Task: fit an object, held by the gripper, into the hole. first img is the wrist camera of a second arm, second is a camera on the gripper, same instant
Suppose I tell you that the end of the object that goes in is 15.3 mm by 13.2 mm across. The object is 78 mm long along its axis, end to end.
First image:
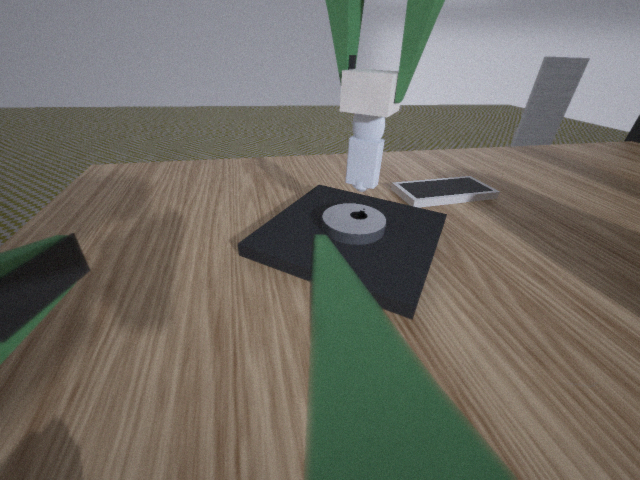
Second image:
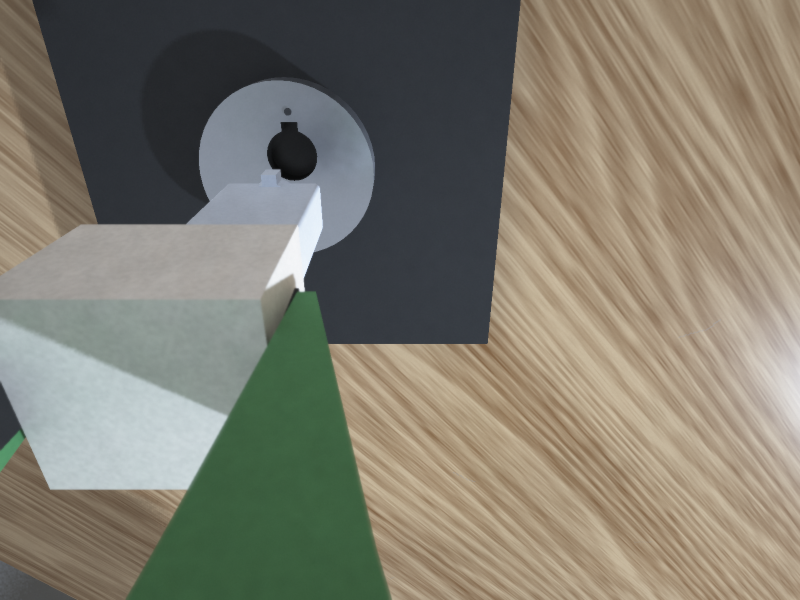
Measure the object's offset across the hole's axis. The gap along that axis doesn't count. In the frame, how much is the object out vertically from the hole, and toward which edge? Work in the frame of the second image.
5.5 mm, toward the bottom edge

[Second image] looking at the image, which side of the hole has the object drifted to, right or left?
right

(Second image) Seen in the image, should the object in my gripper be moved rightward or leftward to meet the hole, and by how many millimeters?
Leftward, 0.9 mm
